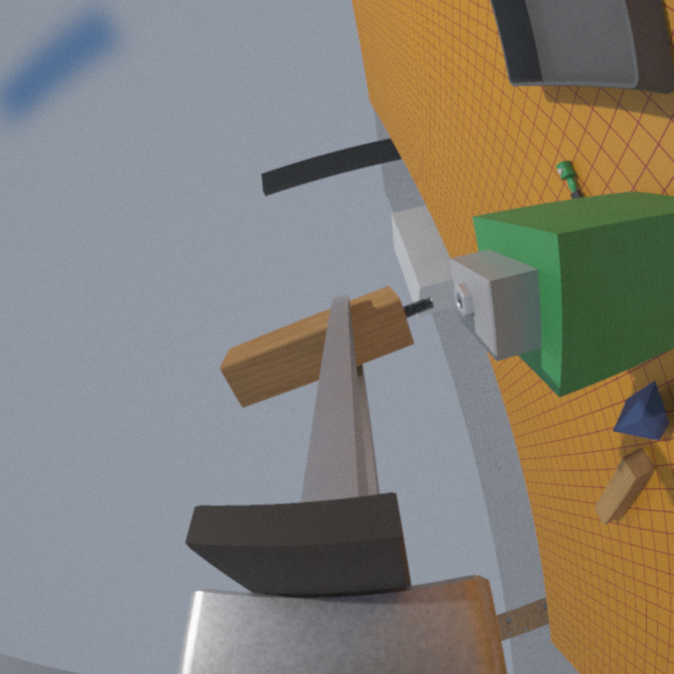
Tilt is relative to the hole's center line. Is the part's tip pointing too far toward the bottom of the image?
No

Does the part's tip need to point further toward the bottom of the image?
Yes

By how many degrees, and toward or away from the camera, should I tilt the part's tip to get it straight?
2 degrees, toward the camera.

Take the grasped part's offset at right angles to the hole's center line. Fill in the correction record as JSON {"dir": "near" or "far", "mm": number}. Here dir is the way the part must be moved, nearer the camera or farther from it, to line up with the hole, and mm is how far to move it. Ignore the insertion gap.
{"dir": "near", "mm": 6}

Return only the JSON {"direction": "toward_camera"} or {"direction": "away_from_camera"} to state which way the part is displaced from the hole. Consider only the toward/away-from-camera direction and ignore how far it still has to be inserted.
{"direction": "away_from_camera"}

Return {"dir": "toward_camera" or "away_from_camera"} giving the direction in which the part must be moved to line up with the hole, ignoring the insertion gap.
{"dir": "toward_camera"}

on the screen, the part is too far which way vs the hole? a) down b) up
b
